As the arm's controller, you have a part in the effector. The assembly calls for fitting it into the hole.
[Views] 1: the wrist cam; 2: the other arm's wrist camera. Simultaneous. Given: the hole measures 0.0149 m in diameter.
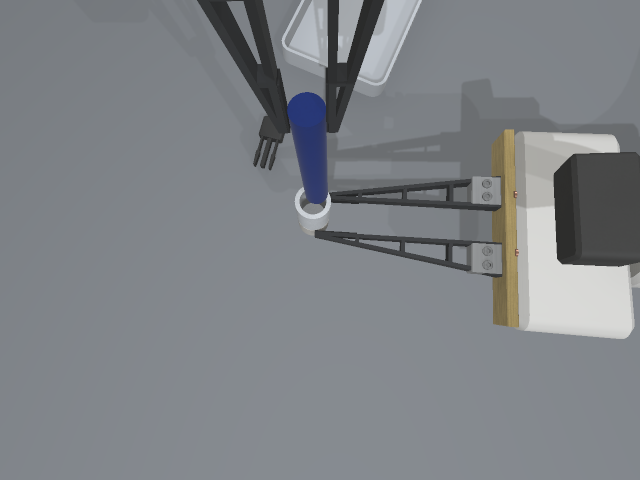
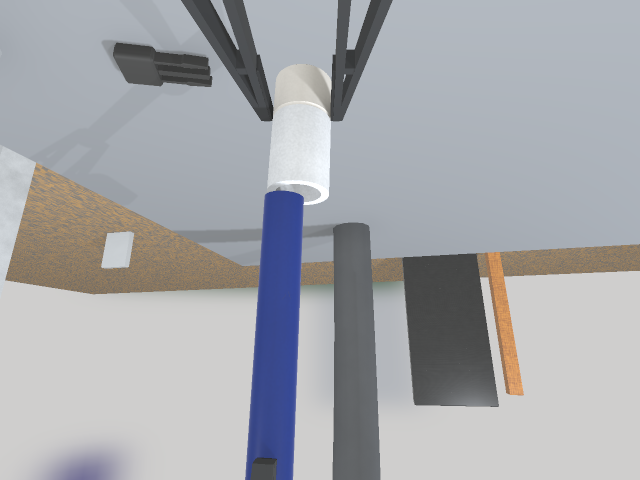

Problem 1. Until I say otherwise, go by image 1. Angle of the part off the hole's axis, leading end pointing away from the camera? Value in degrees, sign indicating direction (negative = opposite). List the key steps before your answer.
If it were straight, the part would be seen about 19° from end-on
It's seen about 19° from end-on
Its rear end leans 19 - 19 = 0°
Answer: 0
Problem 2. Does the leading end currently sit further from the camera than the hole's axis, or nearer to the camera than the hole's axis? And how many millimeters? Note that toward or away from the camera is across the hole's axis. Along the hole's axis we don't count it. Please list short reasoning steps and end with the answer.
Image 1: leading end at (316, 193), hole at (312, 201)
Image 2: leading end at (284, 197), hole at (298, 193)
Let g be the gap along the axis, d the offset away from image 1's camera, and s the offset to the right in image 1
s ≈ 2.1 mm
In image 1 it looks 4.4 mm out along the axis: 0.31 g + 0.95 d - 0.02 s = 4.4
In image 2 it looks 1.6 mm out along the axis: 0.92 g + 0.08 d - 0.38 s = 1.6
Solving: g = 2.3 mm, d = 3.9 mm
Answer: 3.9 mm further
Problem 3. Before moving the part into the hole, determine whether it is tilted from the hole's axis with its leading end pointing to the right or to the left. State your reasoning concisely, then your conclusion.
Leading end at (316, 193)
50 mm back along its center line: (311, 152)
If it were straight, that would be at (316, 152)
The difference has a component of 4.8 px to the left
At about 2.47 px/mm, that's 4.8 / 2.47 = 1.9 mm
Its rear end leans asin(1.9 / 50) = 2° that way, so its leading end points to the right
Answer: Right
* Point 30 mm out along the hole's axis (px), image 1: (312, 181)
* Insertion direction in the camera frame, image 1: [-0.02, 0.22, 0.98]
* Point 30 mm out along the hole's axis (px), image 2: (293, 286)
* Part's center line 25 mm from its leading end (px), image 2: (280, 276)
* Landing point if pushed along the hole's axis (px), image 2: (284, 191)
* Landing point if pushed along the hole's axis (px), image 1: (316, 194)
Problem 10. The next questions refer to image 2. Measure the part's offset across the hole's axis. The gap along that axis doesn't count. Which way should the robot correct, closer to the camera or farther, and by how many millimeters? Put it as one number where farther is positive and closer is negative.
+1.2 mm
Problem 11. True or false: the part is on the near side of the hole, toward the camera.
True
